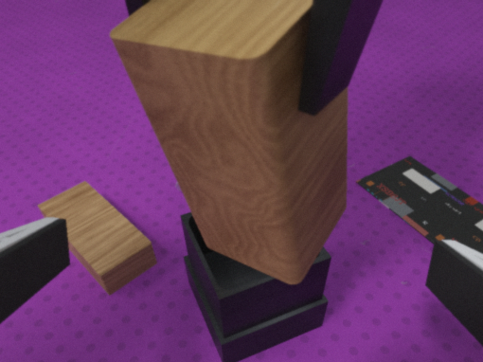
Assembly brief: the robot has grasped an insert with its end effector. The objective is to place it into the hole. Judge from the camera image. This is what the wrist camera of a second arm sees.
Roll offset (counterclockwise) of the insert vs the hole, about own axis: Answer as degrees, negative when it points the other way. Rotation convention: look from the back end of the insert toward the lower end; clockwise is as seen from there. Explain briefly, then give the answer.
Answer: Across its lower end, its midline runs from (231, 207) to (325, 242)
Matched to the hole, that would run from (253, 190) to (302, 262)
So it's rolled about 33° counterclockwise
Answer: 33

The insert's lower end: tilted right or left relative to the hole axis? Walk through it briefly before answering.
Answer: Lower end at (275, 223)
50 mm back along its center line: (250, 102)
If it were straight, that would be at (283, 90)
The difference has a component of 32.9 px left
At about 3.88 px/mm, that's 32.9 / 3.88 = 8.5 mm
Its back end leans asin(8.5 / 50) = 10° that way, so its lower end points right
Answer: right

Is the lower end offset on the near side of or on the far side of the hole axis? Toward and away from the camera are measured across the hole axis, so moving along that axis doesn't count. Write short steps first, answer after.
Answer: Lower end at (275, 223), hole at (251, 235)
Gap along the axis ≈ 16.3 mm
Pushed straight in, it lands at (274, 253)
Its miss has a component of 17.4 px to the near side
Scale that way ≈ 1.93 px/mm
Offset = 17.4 / 1.93 = 9.0 mm
Answer: near side

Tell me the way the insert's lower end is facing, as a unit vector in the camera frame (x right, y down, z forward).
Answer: [0.19, 0.60, 0.78]
